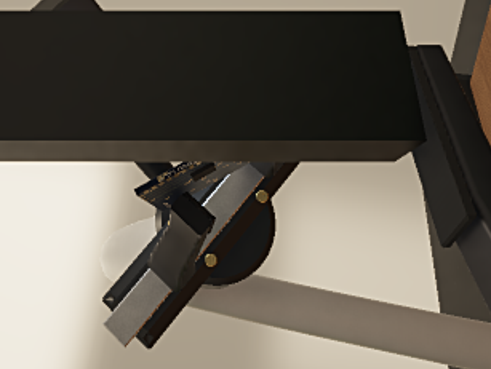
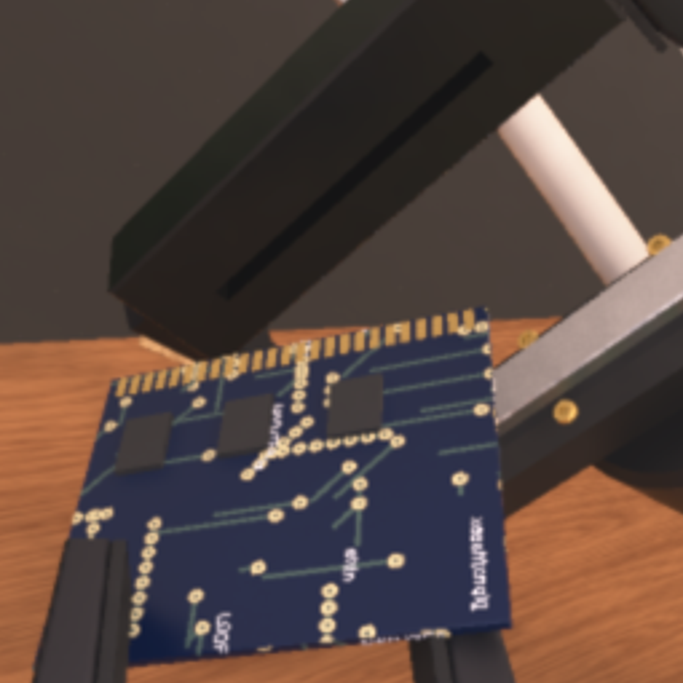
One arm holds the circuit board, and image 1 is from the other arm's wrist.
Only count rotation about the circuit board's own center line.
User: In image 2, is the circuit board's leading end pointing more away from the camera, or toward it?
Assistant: Away
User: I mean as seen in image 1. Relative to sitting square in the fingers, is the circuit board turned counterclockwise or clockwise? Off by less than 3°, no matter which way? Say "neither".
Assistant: Clockwise
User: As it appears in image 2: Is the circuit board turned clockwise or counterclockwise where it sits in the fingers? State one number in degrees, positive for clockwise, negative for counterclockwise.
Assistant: -21
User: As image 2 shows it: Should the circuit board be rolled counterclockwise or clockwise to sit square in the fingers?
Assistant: Clockwise
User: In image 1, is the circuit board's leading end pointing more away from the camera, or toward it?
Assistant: Toward
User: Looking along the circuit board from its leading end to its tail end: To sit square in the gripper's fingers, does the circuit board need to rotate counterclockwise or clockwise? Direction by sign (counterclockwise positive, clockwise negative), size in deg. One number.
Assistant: 21
